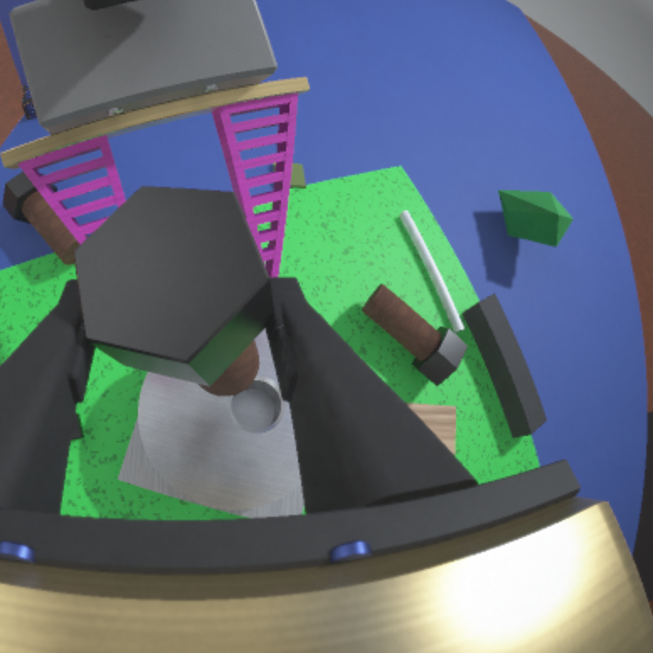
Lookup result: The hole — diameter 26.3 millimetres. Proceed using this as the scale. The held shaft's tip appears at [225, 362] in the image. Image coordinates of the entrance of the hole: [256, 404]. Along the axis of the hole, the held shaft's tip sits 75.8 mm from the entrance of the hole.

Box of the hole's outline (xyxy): [231, 379, 281, 429]
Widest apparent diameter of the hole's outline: 50 px
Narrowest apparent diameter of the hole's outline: 50 px
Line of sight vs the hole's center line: 12°
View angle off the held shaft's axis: 17°
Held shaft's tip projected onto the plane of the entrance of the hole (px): [218, 400]
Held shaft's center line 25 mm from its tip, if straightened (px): [229, 339]
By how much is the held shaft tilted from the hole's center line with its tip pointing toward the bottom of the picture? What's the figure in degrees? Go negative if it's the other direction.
0
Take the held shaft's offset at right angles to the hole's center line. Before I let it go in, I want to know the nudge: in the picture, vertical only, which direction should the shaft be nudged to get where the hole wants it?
Down
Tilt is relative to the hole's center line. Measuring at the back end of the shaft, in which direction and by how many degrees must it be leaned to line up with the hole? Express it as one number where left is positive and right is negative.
-11°
